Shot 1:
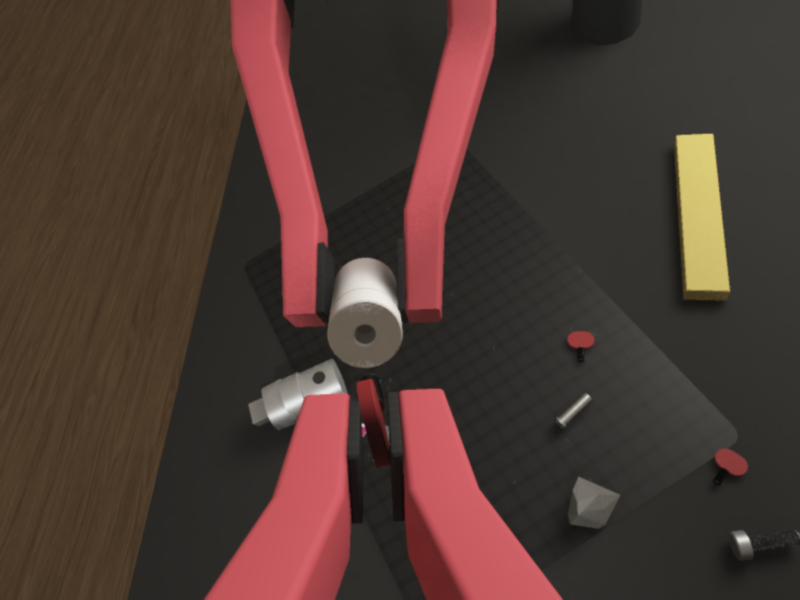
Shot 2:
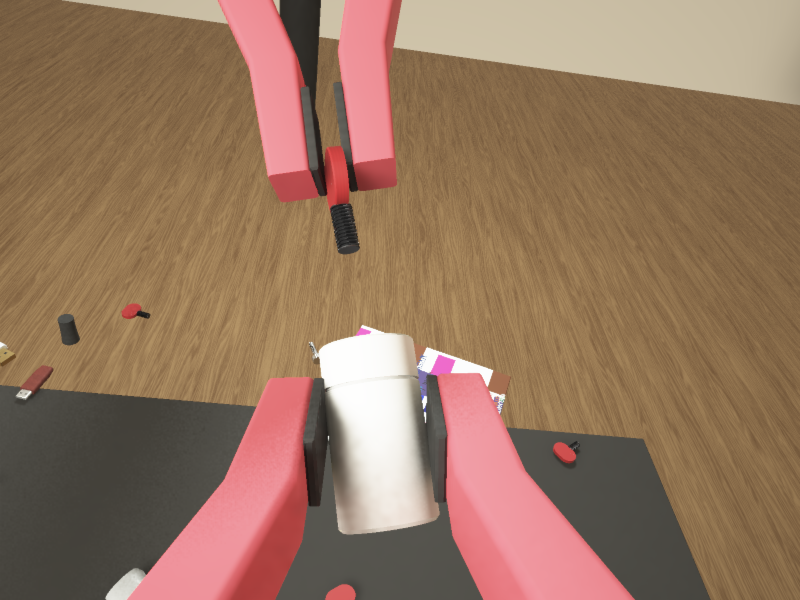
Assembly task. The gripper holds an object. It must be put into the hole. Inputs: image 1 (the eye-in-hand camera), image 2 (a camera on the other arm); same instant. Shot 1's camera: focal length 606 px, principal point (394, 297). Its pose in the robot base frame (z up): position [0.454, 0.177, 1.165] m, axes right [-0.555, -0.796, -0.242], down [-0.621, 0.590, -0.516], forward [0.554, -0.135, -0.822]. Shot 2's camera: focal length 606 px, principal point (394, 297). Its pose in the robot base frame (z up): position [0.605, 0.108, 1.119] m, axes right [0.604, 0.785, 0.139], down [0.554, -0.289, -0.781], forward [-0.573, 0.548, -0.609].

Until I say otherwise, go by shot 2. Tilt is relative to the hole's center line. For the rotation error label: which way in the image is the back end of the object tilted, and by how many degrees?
Left, 3°

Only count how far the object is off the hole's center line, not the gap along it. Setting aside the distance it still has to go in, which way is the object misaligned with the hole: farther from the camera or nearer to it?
Farther

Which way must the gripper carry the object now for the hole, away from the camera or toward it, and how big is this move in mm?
Toward the camera, 1.7 mm.
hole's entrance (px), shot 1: (365, 335)
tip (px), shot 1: (369, 382)
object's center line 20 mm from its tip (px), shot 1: (376, 434)
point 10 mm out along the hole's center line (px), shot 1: (365, 353)
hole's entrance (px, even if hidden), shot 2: (366, 344)
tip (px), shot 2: (349, 250)
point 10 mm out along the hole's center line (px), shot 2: (359, 297)
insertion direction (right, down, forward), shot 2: [0.14, 0.95, -0.27]
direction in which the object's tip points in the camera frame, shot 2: [0.20, 0.94, -0.27]
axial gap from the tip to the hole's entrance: 21.2 mm
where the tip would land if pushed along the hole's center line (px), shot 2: (361, 346)
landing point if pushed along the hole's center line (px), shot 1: (369, 340)
